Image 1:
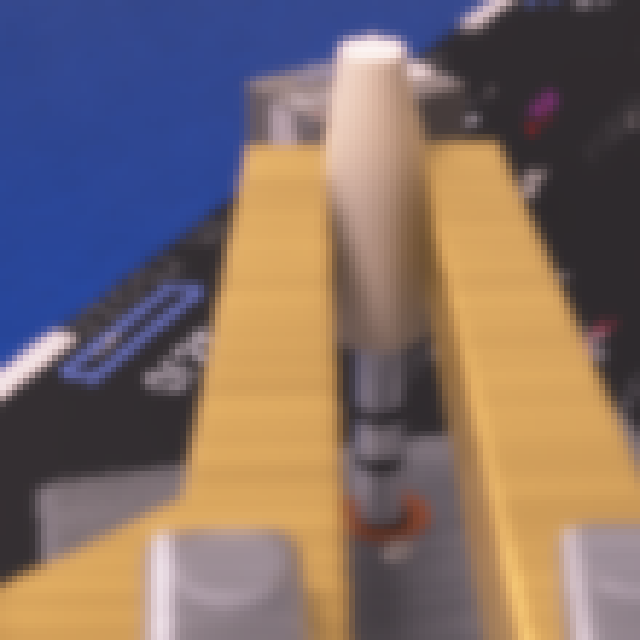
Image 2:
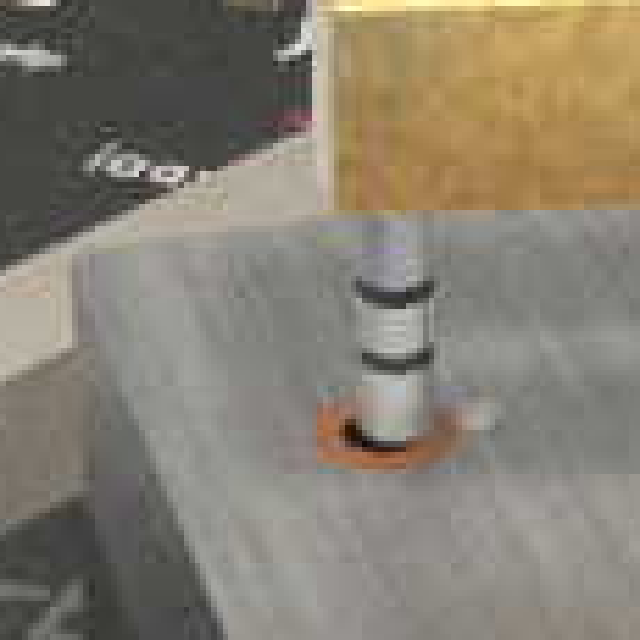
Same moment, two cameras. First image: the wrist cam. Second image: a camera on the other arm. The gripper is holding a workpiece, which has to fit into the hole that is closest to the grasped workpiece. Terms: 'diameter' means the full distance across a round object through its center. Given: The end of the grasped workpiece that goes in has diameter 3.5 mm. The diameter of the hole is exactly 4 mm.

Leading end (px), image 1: (380, 518)
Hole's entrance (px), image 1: (384, 514)
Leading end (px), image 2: (397, 432)
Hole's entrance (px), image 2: (383, 433)
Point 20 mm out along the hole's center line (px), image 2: (376, 48)
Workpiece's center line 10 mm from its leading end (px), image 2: (394, 246)
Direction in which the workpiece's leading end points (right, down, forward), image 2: [0.04, 0.82, 0.57]
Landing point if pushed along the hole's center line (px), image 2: (397, 435)
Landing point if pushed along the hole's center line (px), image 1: (380, 520)
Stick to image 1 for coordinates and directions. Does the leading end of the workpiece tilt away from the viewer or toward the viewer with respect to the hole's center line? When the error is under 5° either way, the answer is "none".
none
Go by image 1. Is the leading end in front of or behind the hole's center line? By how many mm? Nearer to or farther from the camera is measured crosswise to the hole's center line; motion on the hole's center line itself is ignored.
In front, 1 mm
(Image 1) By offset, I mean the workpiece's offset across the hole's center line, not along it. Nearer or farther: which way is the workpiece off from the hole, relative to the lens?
Nearer
